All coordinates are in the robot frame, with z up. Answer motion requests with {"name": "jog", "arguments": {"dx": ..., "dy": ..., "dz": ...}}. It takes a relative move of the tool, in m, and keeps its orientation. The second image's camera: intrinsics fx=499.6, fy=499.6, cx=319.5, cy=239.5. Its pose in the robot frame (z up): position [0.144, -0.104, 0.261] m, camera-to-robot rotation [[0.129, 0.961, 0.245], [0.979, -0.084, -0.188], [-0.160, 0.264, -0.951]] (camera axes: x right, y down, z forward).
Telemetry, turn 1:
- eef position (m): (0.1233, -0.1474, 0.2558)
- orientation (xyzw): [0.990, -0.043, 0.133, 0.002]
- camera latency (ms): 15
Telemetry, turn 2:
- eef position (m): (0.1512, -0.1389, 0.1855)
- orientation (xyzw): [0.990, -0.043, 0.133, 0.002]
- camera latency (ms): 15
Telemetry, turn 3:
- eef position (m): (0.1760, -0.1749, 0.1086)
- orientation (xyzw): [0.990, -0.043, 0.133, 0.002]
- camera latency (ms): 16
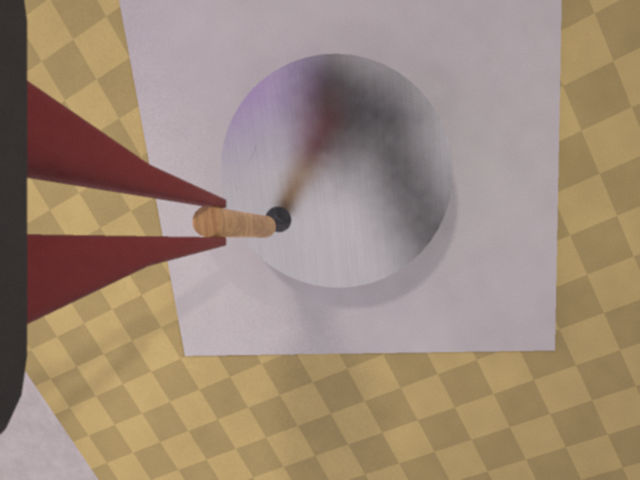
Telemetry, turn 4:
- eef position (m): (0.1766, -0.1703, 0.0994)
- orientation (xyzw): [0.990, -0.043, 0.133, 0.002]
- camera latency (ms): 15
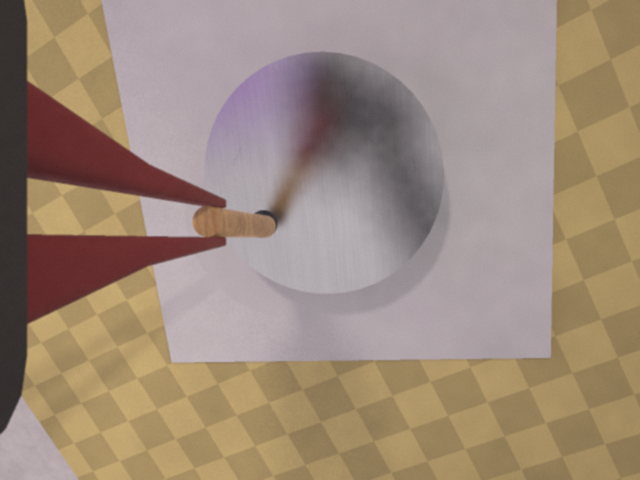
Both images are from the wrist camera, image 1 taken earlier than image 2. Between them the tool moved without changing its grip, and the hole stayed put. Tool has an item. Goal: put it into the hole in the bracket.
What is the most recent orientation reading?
[0.990, -0.043, 0.133, 0.002]
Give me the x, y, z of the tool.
(0.1766, -0.1703, 0.0994)
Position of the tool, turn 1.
(0.1233, -0.1474, 0.2558)
